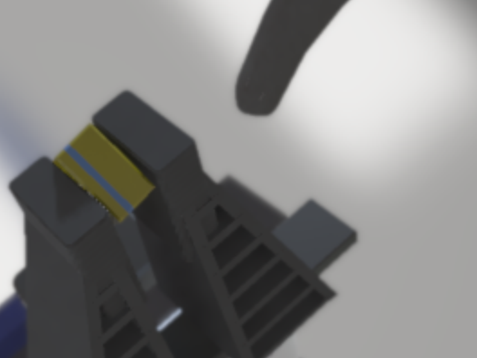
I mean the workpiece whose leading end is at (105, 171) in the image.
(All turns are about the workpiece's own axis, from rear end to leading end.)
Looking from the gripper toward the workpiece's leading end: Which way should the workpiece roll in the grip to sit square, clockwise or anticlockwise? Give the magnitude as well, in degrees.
6 degrees anticlockwise
